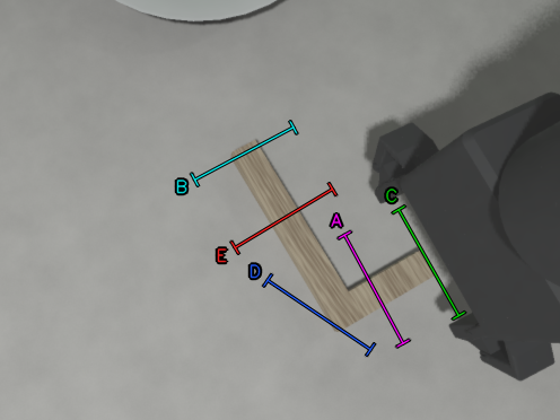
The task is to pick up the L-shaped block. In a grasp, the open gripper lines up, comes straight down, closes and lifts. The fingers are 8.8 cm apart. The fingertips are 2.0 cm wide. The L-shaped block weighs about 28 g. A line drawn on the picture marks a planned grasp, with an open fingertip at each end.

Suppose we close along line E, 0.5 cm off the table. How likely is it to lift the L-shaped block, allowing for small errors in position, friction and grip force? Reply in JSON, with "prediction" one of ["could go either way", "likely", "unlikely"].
{"prediction": "likely"}
